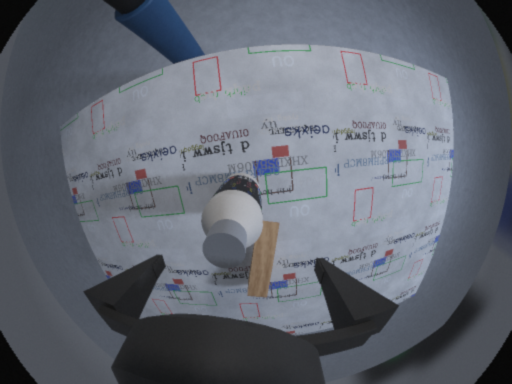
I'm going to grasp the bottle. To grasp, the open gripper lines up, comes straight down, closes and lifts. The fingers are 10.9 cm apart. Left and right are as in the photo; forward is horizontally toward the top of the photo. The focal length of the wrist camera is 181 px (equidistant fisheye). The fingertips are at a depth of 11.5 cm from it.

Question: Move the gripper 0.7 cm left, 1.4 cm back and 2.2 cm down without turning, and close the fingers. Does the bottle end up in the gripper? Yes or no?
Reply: No

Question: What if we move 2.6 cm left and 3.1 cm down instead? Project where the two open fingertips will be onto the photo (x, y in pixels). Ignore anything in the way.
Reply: (154, 237) and (274, 242)
